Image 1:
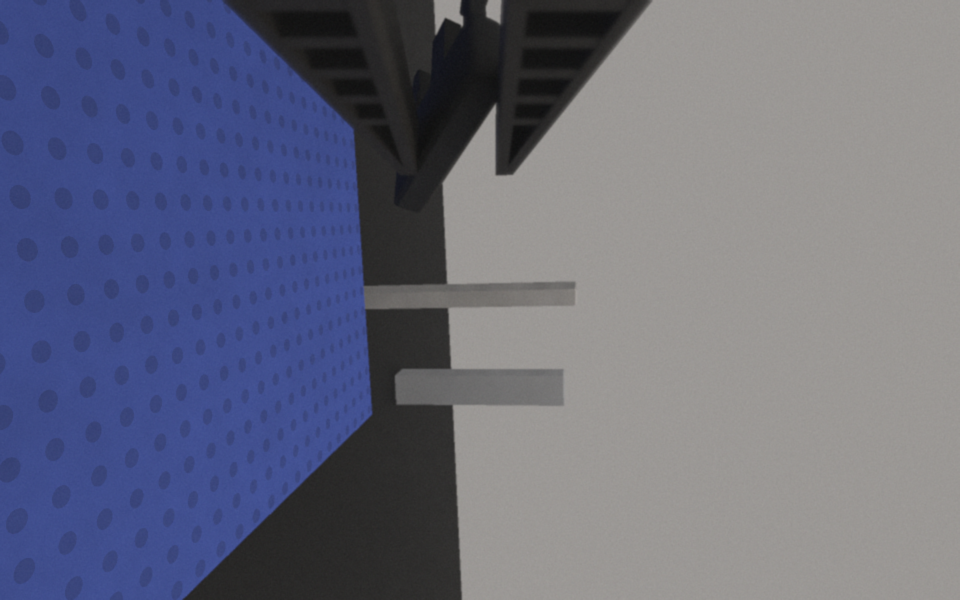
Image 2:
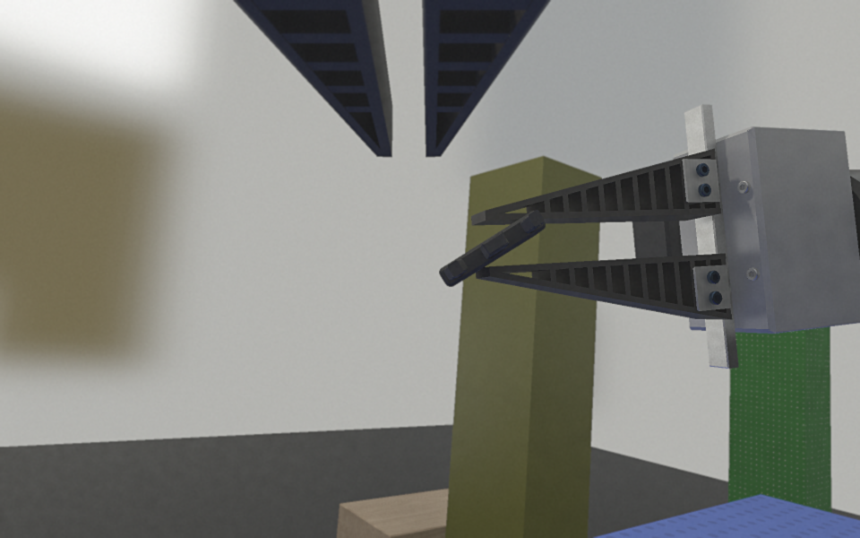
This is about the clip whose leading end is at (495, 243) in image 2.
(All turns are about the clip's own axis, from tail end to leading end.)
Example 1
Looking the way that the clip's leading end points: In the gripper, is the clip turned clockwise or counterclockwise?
Clockwise

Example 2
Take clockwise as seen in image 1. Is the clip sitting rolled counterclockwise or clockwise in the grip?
Clockwise

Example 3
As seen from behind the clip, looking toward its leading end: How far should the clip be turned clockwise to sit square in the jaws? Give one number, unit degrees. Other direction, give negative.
-28

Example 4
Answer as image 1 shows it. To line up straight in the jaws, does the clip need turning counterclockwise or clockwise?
Counterclockwise
